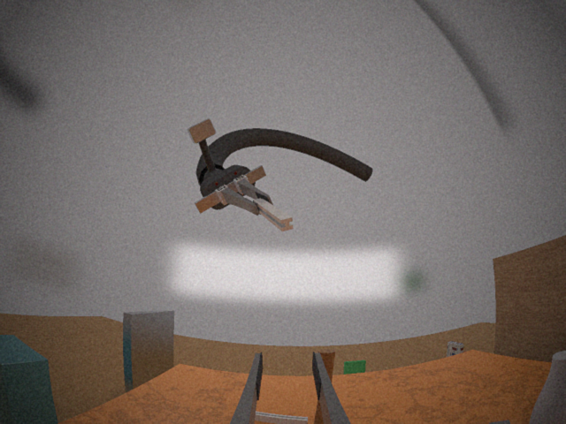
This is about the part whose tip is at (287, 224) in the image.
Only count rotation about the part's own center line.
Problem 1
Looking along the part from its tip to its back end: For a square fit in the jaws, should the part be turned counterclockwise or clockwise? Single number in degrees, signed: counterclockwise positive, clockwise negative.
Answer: 18
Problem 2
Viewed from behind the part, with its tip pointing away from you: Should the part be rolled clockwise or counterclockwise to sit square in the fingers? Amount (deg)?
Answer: 18 deg clockwise
